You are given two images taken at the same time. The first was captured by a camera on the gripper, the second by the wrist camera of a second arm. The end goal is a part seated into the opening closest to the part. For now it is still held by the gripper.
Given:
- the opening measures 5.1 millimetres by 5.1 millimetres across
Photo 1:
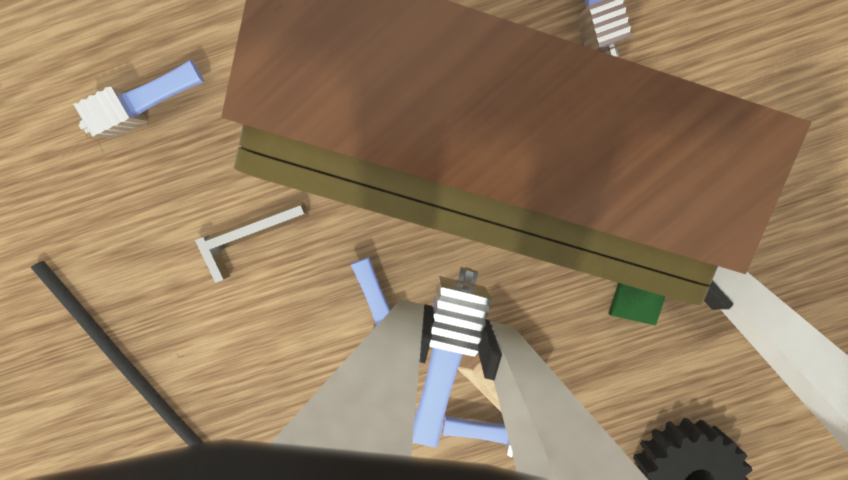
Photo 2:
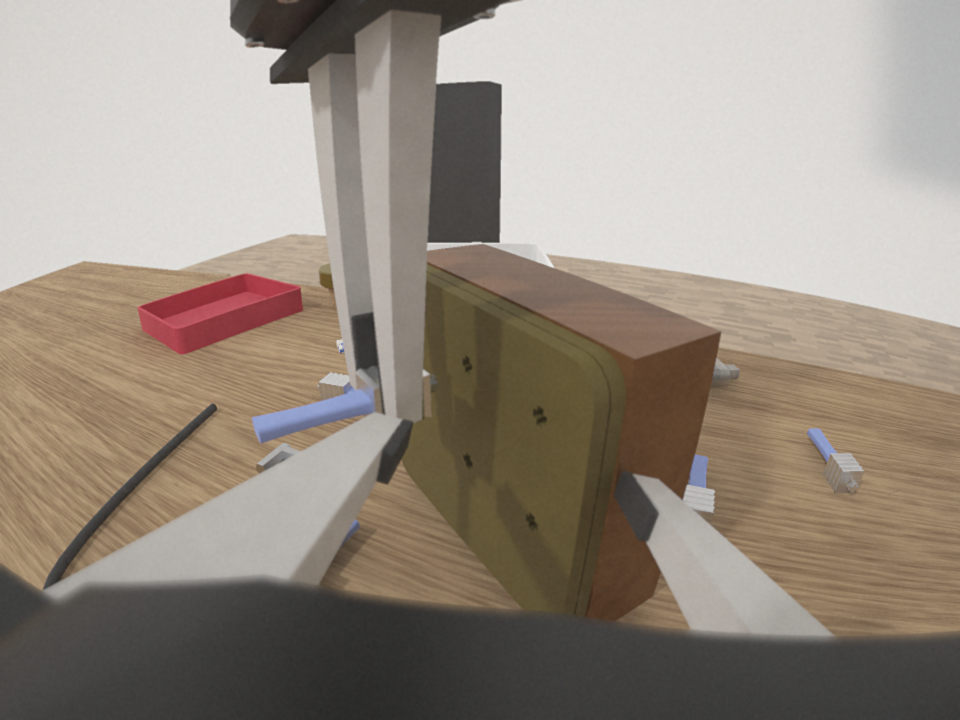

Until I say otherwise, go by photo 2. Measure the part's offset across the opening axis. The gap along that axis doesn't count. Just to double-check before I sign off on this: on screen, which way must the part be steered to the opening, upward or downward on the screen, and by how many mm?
Upward, 2.4 mm
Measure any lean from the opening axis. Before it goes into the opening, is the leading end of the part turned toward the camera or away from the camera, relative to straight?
away
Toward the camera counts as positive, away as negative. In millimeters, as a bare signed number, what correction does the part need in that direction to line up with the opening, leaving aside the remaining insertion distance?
1.5
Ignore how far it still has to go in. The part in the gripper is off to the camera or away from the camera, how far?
Away from the camera, 1.5 mm.
